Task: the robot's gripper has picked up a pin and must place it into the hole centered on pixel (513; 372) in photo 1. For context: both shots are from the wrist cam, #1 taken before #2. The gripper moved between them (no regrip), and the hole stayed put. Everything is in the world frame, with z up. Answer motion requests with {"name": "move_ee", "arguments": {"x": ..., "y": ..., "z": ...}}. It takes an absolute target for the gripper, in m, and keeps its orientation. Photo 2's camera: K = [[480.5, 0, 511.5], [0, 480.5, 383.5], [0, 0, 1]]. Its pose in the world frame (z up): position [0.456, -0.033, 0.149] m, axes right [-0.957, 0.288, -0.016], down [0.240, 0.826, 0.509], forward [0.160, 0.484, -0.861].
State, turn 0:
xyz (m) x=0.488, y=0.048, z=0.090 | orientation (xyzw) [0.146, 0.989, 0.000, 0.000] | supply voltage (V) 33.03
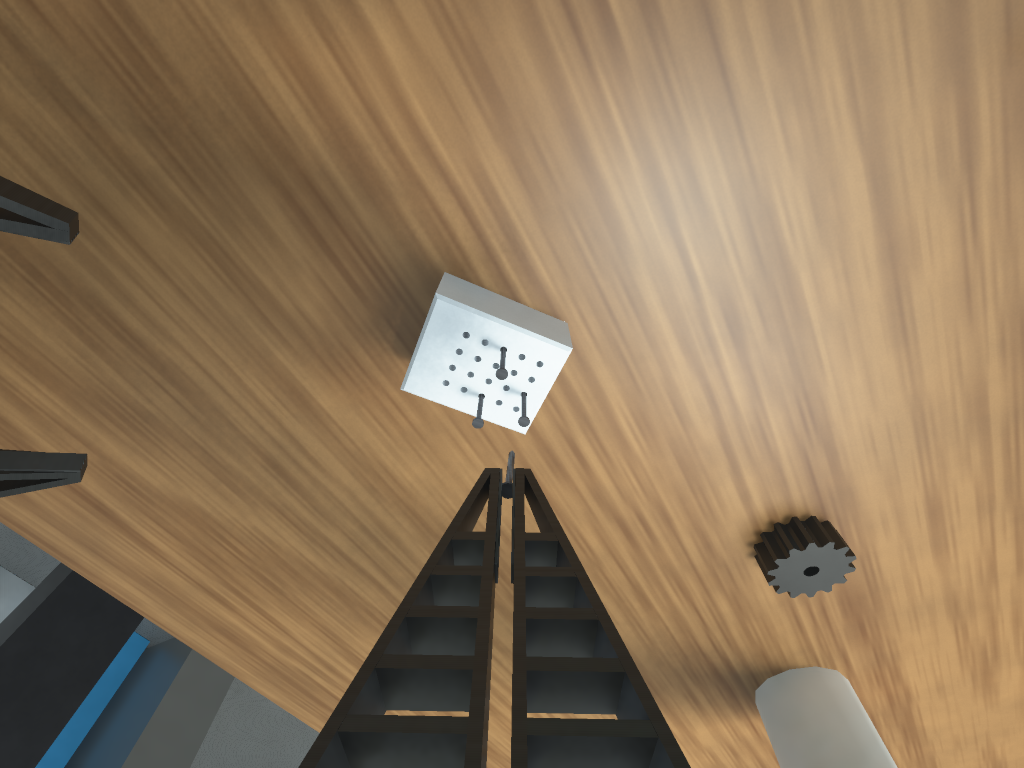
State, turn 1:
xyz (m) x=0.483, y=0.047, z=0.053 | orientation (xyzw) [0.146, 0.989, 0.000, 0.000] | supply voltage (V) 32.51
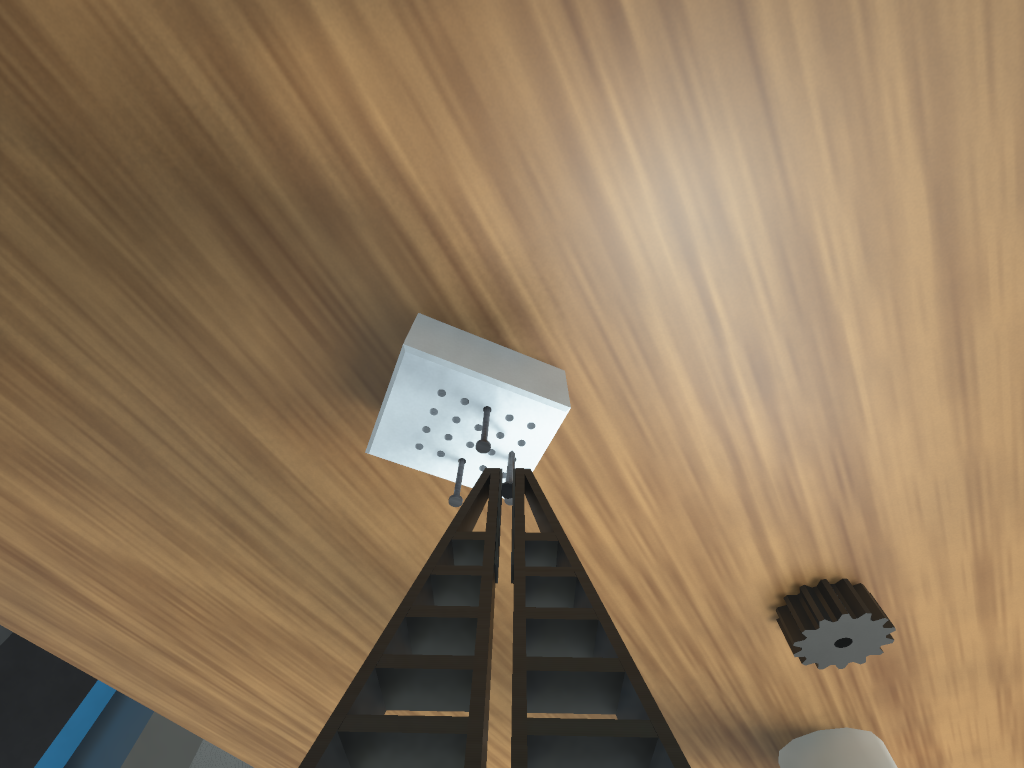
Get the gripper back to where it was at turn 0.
{"name": "move_ee", "arguments": {"x": 0.488, "y": 0.048, "z": 0.090}}
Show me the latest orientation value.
[0.146, 0.989, 0.000, 0.000]
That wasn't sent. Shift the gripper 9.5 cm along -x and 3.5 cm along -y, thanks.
{"name": "move_ee", "arguments": {"x": 0.388, "y": 0.012, "z": 0.053}}
